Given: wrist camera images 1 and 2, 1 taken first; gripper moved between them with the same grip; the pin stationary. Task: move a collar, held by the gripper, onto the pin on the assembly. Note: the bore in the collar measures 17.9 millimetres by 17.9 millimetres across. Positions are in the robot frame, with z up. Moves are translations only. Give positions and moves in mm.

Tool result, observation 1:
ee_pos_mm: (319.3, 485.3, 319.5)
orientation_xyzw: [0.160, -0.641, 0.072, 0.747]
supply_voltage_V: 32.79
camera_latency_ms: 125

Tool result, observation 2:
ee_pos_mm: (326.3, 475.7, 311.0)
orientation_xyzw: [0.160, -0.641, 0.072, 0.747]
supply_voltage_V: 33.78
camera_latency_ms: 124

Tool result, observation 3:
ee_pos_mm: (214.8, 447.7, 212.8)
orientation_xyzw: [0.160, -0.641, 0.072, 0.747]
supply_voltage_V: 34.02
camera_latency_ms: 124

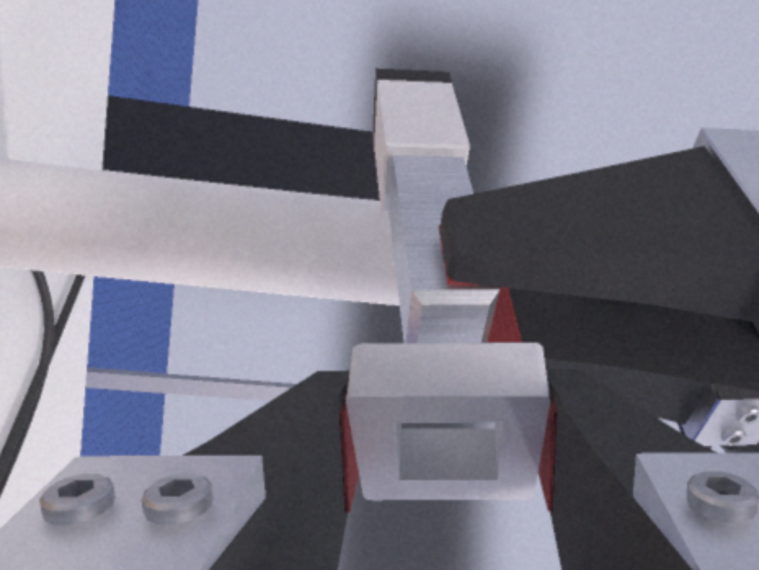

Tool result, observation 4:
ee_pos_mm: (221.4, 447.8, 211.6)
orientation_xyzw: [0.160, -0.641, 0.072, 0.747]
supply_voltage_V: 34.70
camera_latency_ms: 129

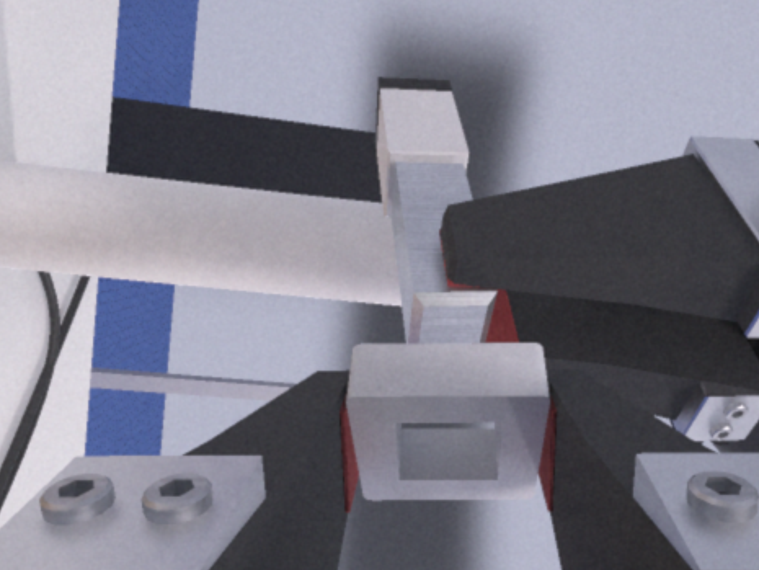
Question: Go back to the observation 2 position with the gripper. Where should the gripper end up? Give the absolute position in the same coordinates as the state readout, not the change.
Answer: (326.3, 475.7, 311.0)

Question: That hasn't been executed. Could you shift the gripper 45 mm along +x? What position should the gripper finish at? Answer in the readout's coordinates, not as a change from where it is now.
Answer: (266.4, 447.8, 211.6)
